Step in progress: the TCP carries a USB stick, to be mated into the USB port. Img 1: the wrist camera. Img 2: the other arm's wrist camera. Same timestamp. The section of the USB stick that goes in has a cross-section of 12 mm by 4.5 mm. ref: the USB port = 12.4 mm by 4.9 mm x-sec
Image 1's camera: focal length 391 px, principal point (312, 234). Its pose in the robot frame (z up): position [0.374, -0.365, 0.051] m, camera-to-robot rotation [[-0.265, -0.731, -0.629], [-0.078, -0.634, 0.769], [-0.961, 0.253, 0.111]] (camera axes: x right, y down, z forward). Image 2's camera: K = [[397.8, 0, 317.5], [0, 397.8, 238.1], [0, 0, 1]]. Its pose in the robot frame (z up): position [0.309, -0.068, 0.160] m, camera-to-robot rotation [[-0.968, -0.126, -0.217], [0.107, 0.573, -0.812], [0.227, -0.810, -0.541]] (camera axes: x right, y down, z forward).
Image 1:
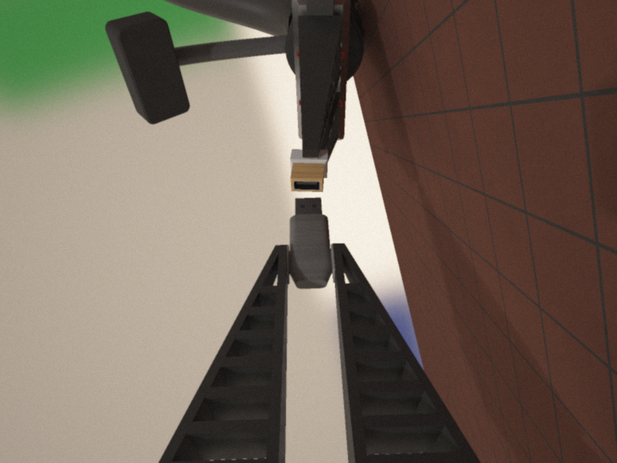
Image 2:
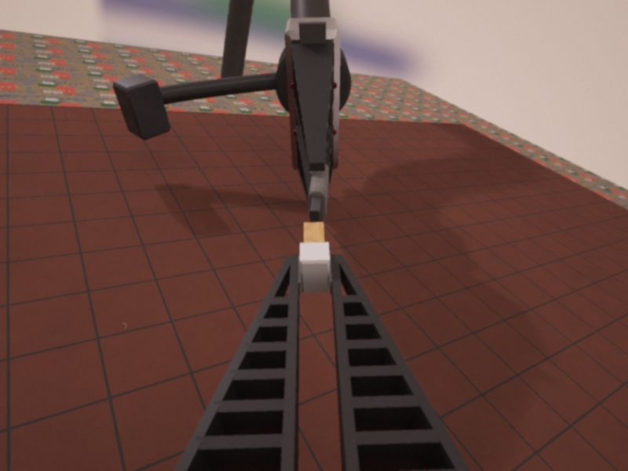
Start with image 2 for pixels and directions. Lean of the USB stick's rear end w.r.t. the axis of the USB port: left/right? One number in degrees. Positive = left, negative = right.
-5

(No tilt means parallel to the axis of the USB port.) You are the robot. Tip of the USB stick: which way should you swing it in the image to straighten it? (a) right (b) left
a

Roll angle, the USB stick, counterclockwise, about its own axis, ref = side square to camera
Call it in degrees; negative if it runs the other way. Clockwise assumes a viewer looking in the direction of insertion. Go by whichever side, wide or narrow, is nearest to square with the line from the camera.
-7

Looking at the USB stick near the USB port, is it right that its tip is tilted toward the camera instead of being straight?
Yes

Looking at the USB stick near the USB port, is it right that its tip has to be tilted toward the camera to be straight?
No

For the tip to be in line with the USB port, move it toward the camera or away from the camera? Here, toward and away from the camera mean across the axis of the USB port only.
Toward
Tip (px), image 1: (308, 200)
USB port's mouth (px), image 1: (306, 185)
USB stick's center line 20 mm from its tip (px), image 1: (309, 233)
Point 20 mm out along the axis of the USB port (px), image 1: (303, 213)
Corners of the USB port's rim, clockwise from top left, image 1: (293, 181), (319, 181), (319, 190), (294, 189)
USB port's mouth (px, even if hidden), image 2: (314, 235)
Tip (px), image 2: (315, 221)
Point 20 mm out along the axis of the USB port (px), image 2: (313, 205)
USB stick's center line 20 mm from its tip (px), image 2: (318, 197)
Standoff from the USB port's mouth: 0.0104 m
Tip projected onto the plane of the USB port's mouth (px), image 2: (315, 237)
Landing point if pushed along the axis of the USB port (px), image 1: (309, 186)

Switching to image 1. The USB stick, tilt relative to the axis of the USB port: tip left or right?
Left

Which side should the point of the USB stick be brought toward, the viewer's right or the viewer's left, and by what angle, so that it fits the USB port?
The viewer's right, 6°
